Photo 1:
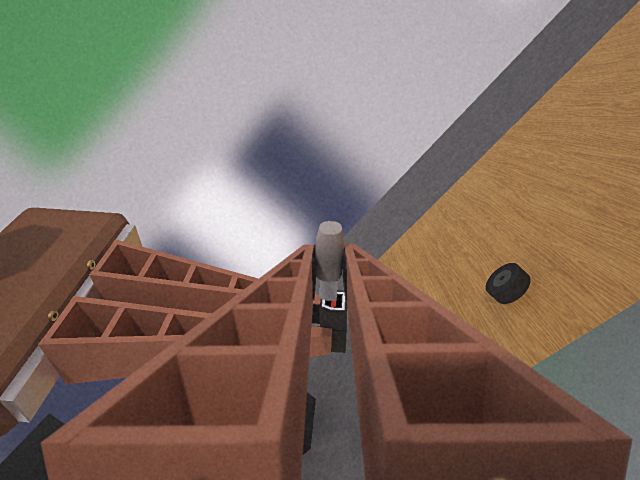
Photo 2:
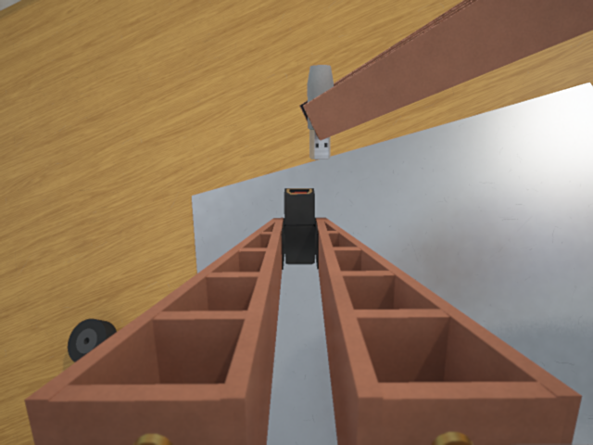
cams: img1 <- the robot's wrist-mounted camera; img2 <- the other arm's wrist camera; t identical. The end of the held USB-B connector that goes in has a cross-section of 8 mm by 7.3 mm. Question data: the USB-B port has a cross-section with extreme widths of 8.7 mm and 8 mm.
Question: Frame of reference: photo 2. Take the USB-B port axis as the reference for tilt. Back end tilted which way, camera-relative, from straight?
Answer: Away from the camera.
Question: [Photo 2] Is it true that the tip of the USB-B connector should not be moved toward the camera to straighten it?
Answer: Yes
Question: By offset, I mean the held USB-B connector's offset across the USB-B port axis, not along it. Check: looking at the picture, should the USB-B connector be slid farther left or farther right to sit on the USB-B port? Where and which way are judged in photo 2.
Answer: Farther left
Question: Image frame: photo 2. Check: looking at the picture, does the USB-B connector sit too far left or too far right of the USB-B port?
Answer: Too far right
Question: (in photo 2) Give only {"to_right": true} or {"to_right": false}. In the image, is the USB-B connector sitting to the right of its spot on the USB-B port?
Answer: {"to_right": true}
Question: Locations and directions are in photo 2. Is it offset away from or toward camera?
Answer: Toward
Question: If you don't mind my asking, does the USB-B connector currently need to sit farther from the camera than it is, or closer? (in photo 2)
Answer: farther
